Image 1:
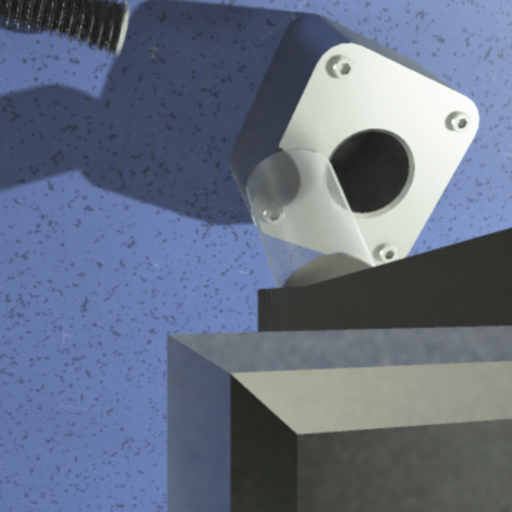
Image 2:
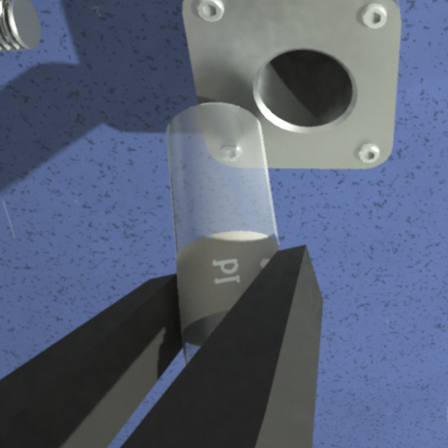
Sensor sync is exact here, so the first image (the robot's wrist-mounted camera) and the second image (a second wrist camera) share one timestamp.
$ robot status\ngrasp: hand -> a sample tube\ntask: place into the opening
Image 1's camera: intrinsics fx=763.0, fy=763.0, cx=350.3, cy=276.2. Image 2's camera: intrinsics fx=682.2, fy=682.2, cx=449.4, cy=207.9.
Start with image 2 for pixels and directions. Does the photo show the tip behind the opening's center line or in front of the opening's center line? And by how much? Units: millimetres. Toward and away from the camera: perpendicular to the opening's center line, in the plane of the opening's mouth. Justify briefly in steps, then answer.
Image 2: tip at [214, 127], opening at [305, 92]
Image 1: tip at [289, 179], opening at [369, 175]
Let g be the gap along the axis, d the offset away from image 2's camera, and s the offset to the right in image 2
s ≈ -17.7 mm
In image 2 it looks 9.2 mm out along the axis: 0.57 g + 0.81 d + 0.08 s = 9.2
In image 1 it looks -13.8 mm across the axis (right is positive): -0.97 d + 0.25 s = -13.8
Solving: g = 4.9 mm, d = 9.7 mm
Answer: Behind, 9.7 mm

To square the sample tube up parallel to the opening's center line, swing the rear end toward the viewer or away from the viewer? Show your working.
If it were straight, the sample tube would be seen about 39° from end-on
It's seen about 54° from end-on
Its rear end leans 54 - 39 = 15° away from the viewer, so its tip points toward the viewer
Answer: Toward

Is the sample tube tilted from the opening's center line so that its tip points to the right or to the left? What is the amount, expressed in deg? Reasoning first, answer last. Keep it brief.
Tip at [214, 127]
30 mm back along its center line: [228, 253]
If it were straight, that would be at [192, 229]
The difference has a component of 37.8 px to the right
At about 5.61 px/mm, that's 37.8 / 5.61 = 6.7 mm
Its rear end leans asin(6.7 / 30) = 13° that way, so its tip points to the left
Answer: Left, 13°
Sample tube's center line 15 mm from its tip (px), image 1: [307, 229]
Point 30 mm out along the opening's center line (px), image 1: [418, 233]
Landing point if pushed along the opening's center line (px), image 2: [217, 114]
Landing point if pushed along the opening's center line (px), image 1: [284, 171]

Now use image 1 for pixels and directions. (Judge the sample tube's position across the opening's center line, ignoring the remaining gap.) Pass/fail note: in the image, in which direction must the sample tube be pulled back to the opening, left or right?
Right
